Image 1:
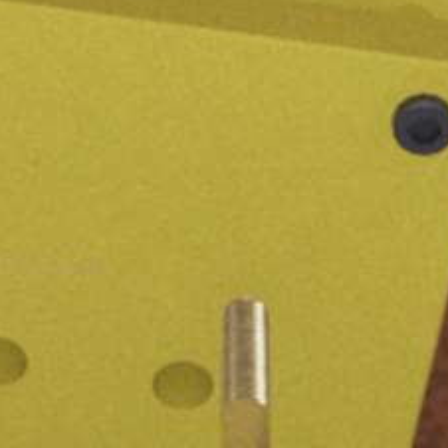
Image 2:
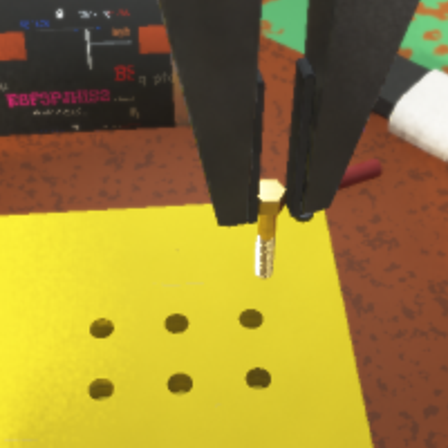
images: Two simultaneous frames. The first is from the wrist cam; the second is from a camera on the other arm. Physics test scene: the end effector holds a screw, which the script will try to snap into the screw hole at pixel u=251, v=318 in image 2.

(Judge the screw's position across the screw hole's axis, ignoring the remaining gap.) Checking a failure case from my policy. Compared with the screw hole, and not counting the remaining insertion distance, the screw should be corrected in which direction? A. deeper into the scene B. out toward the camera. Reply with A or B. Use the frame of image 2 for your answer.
B
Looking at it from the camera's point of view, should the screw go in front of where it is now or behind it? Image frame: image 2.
front
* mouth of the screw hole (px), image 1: (182, 385)
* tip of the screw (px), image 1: (245, 314)
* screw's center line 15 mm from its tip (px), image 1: (246, 435)
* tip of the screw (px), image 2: (264, 272)
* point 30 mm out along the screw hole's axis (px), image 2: (255, 226)
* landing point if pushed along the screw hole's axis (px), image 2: (263, 280)
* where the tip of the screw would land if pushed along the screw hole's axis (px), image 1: (245, 293)
